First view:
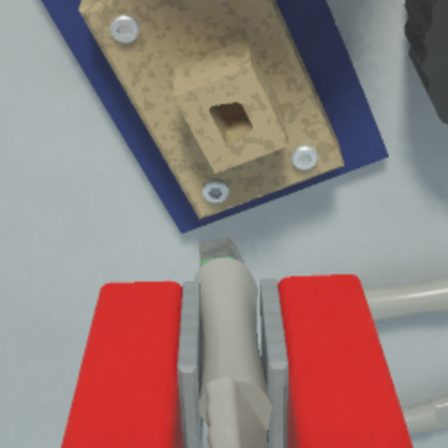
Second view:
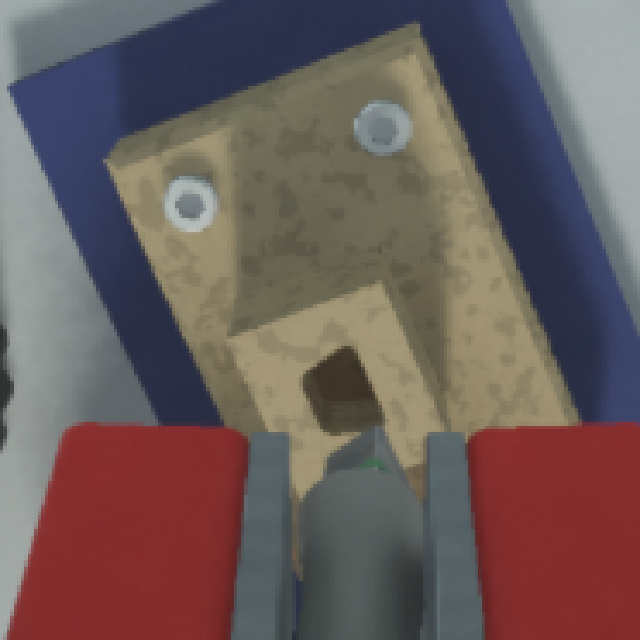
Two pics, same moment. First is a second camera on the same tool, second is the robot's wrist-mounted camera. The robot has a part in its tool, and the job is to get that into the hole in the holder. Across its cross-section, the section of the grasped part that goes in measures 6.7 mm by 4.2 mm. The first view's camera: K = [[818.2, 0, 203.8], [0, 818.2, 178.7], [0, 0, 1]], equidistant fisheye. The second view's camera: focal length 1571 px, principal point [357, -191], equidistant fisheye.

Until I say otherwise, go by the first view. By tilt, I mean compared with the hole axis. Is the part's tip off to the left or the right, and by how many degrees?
The left, 2°
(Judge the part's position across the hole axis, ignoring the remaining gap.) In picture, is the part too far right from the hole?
No
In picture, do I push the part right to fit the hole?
Yes
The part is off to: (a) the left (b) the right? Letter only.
a
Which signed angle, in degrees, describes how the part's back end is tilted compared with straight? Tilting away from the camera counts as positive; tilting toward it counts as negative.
-5°
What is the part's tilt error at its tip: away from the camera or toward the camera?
The tip is off by 5° away from the camera.
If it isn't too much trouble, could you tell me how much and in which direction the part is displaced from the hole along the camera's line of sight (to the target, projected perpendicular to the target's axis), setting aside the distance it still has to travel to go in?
5 mm away from the camera
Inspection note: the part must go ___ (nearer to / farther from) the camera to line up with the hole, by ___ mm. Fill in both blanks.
Nearer to, 5 mm
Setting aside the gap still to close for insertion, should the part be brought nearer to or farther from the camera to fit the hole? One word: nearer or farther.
nearer
